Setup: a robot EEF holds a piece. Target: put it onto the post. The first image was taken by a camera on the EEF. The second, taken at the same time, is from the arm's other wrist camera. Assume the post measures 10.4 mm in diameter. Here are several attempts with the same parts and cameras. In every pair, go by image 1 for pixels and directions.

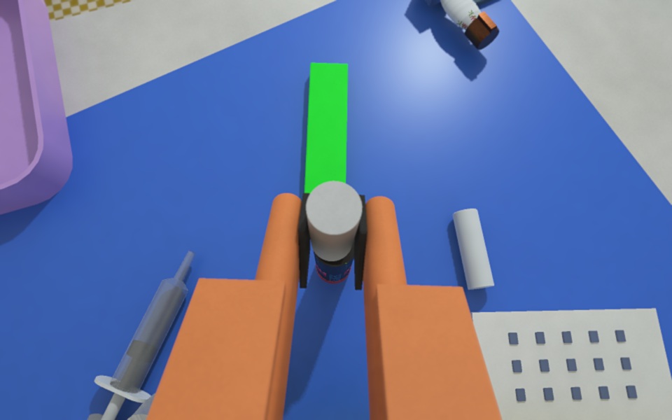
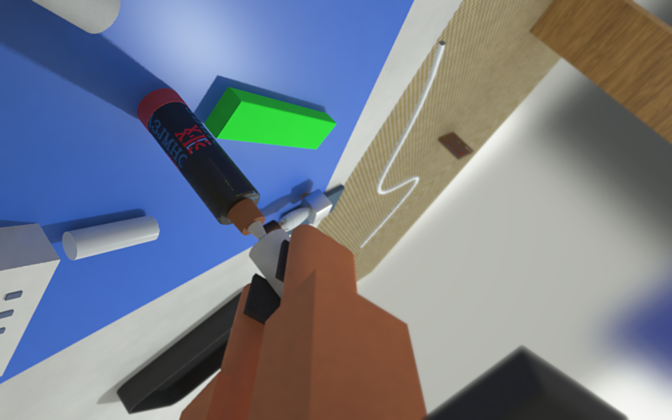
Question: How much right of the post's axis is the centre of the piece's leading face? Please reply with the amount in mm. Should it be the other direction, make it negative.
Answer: -1.2

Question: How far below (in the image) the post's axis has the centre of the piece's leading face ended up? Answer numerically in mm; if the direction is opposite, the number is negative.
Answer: 2.1
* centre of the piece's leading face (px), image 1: (331, 240)
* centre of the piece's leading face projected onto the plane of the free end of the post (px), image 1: (331, 242)
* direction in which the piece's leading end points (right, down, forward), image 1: [-0.02, 0.28, 0.96]

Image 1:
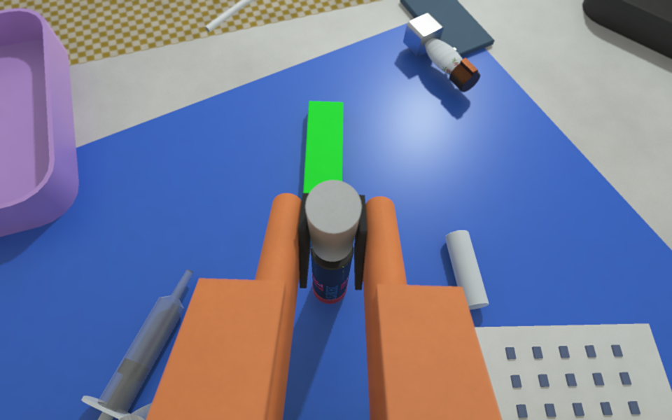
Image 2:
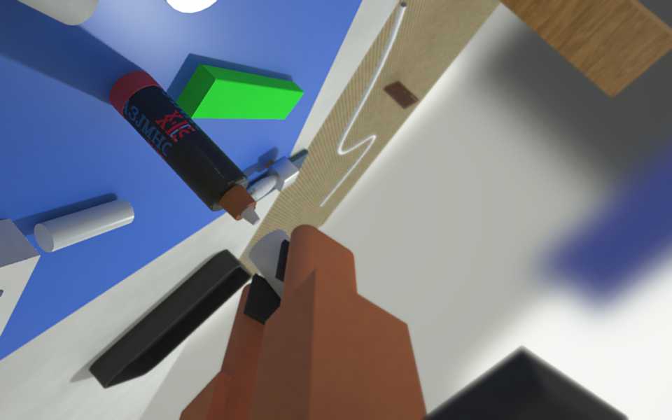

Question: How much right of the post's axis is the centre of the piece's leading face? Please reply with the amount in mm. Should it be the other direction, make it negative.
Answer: -0.1

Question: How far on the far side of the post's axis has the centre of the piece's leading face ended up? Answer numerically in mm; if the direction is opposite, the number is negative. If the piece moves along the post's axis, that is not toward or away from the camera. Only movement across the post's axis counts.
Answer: -5.4
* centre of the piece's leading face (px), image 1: (332, 241)
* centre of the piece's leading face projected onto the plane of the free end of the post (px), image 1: (331, 249)
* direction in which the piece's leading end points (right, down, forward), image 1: [-0.02, 0.29, 0.96]

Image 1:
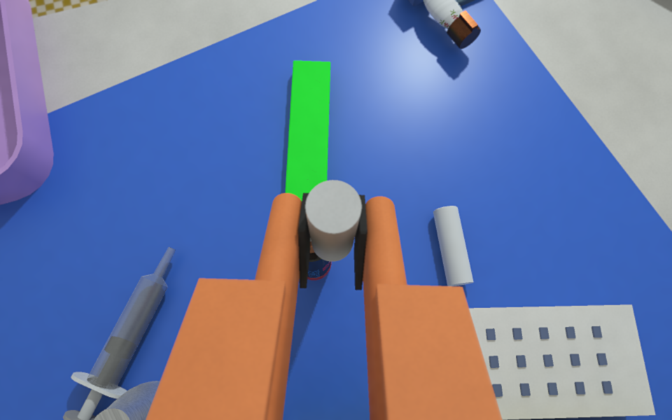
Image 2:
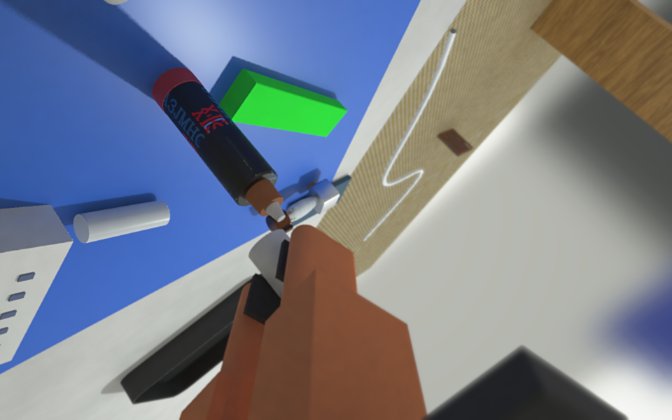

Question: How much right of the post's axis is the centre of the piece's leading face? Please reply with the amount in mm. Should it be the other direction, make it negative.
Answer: 8.0

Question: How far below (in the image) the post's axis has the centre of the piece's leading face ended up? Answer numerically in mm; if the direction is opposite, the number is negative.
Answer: 4.2
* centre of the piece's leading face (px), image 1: (332, 241)
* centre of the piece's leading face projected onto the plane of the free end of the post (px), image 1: (332, 243)
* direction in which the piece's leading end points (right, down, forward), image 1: [-0.02, 0.29, 0.96]
